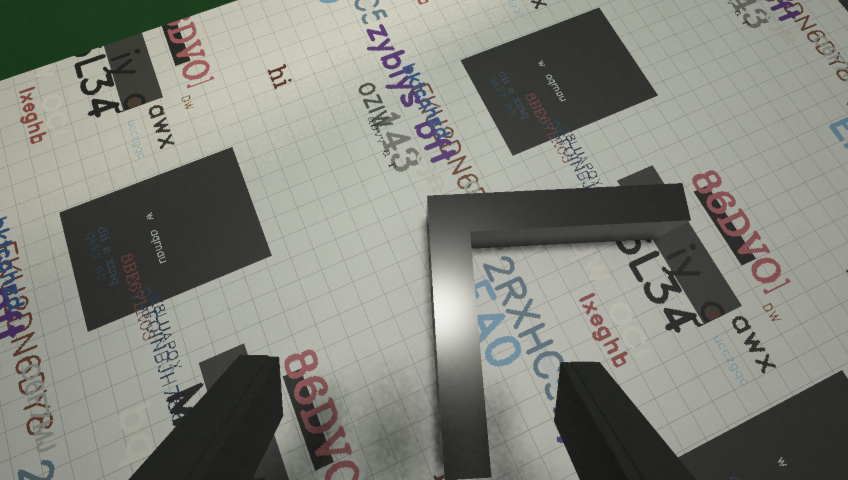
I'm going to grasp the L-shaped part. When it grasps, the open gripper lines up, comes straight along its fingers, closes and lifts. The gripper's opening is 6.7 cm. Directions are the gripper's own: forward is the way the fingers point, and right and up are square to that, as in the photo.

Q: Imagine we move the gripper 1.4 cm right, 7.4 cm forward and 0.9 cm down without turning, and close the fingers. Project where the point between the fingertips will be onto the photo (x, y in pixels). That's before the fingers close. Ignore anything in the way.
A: (454, 304)

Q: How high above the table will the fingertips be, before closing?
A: 4.8 cm

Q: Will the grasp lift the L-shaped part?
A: No.

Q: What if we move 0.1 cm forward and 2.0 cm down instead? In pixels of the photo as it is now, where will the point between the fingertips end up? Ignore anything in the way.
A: (418, 455)

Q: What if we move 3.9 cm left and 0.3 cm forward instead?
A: (265, 378)

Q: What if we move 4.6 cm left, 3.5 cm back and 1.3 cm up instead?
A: (128, 440)

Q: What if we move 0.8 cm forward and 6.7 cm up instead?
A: (425, 104)

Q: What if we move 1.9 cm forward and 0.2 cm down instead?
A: (420, 357)

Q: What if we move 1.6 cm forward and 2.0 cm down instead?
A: (418, 417)

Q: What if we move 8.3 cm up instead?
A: (427, 17)
